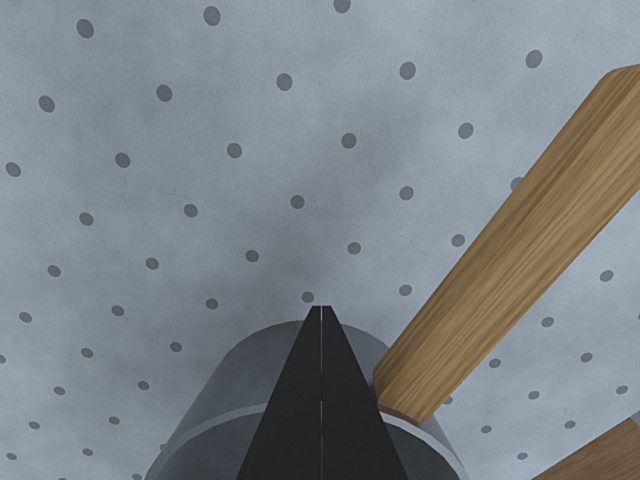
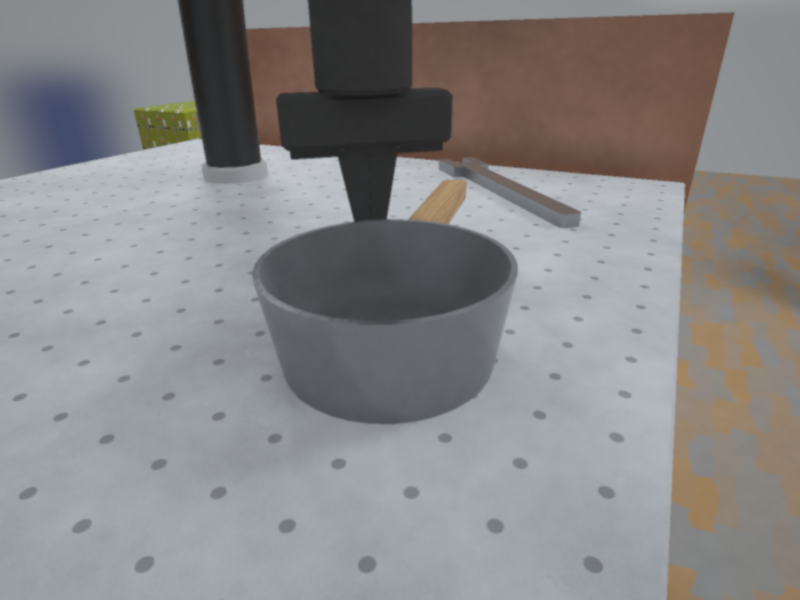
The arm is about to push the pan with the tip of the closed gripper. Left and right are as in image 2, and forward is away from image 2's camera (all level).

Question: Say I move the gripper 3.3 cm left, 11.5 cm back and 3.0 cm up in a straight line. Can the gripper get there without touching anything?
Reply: No.
